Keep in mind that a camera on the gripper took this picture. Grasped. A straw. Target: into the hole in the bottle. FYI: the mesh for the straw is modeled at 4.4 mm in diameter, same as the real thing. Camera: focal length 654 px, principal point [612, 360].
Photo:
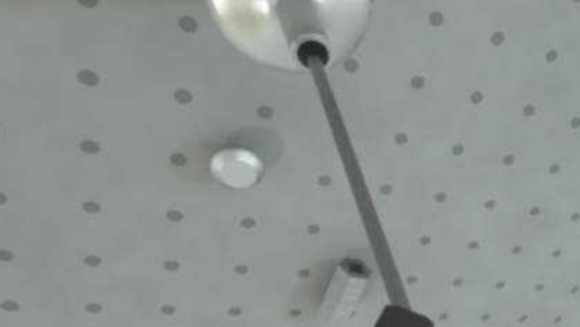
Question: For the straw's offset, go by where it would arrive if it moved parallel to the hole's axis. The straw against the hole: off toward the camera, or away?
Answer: away

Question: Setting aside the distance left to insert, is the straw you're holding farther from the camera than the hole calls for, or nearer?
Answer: Farther

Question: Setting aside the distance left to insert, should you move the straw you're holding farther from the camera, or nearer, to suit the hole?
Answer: Nearer

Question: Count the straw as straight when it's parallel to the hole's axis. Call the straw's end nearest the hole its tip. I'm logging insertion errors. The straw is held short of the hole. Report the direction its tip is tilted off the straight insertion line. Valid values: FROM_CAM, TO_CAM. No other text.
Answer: TO_CAM

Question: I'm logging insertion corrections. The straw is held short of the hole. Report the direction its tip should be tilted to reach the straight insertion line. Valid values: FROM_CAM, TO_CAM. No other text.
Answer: FROM_CAM

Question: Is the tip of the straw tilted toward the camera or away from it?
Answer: toward
